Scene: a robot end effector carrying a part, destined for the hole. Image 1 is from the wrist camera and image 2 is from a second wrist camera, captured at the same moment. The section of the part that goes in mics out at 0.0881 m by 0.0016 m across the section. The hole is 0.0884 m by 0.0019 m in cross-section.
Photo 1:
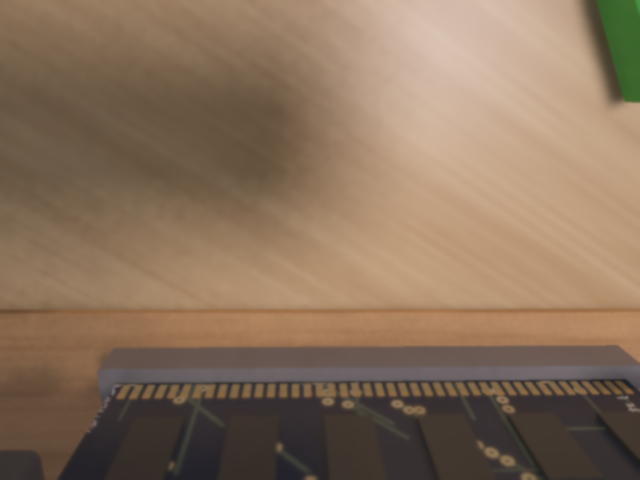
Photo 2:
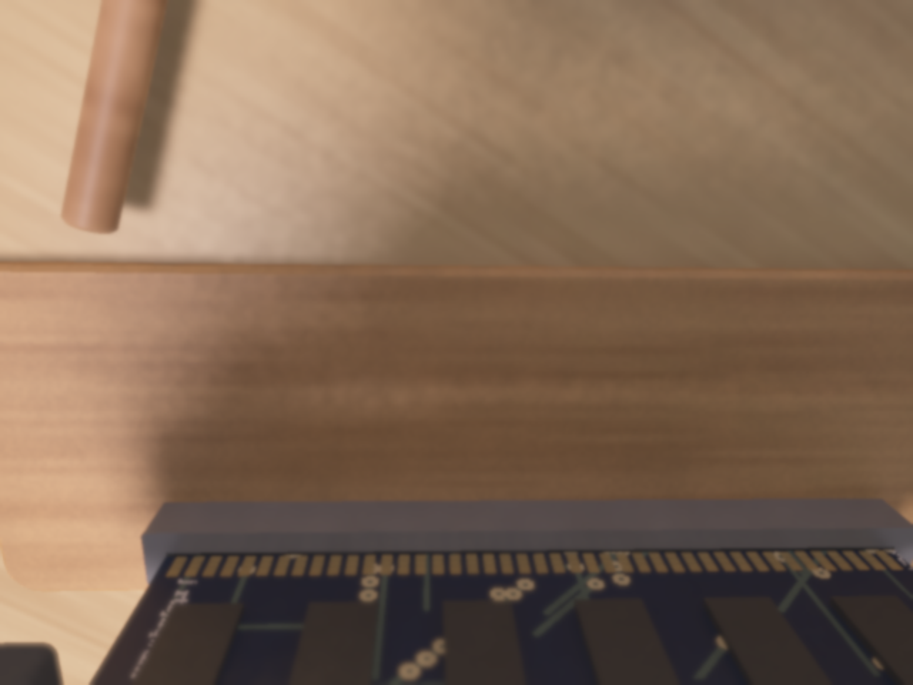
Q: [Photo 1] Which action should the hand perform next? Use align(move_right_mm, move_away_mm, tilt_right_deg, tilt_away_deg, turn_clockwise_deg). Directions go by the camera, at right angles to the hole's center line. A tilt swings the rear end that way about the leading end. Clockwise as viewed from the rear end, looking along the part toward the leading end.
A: align(-0.1, 0.1, 0, 0, 0)
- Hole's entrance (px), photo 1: x=376, y=385
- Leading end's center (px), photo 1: x=377, y=385
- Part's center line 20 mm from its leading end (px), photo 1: x=399, y=474
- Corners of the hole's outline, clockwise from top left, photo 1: x=125, y=382, x=617, y=379, x=614, y=388, x=127, y=392
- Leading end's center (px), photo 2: x=537, y=557
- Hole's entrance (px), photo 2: x=537, y=556
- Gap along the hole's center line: 0.0 cm
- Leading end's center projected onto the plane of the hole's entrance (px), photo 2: x=537, y=557
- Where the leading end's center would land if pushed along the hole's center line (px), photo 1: x=376, y=385
